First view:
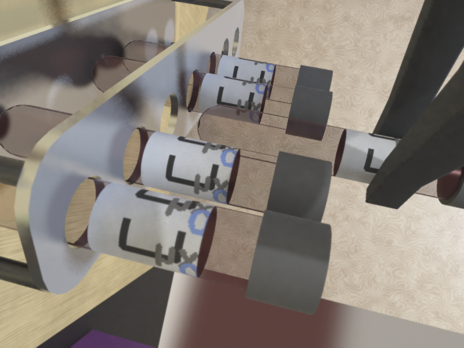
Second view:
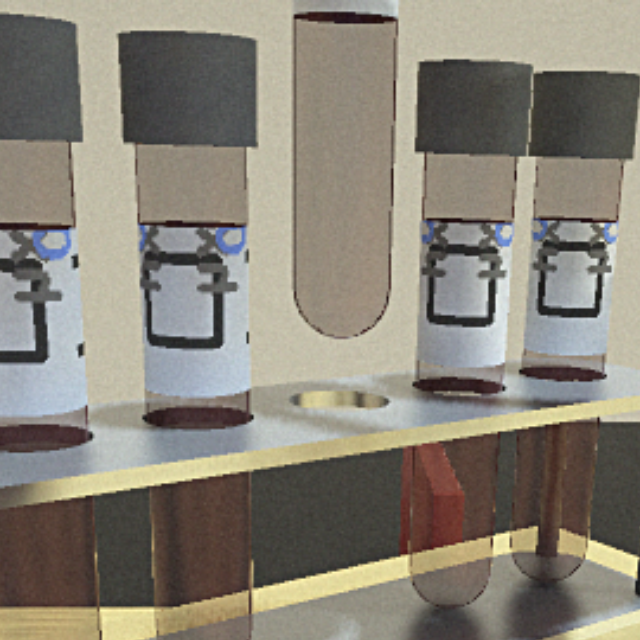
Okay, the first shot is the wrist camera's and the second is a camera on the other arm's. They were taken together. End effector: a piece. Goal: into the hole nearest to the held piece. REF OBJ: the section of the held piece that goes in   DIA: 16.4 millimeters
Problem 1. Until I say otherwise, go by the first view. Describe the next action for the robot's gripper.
It's lined up and straight, so guide it straight in.
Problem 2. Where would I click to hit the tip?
(198, 123)
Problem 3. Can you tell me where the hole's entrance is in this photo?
(169, 117)
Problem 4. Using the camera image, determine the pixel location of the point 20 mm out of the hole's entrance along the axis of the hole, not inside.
(223, 128)
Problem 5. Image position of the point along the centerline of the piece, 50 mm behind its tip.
(341, 152)
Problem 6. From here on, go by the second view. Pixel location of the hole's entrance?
(339, 400)
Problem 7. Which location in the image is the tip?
(341, 337)
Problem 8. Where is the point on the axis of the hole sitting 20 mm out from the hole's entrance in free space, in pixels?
(340, 282)
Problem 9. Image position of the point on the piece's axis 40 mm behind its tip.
(344, 83)
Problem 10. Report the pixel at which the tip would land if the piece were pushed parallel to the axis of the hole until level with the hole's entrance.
(340, 400)
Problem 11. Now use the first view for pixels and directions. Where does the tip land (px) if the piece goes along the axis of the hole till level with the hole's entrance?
(169, 118)
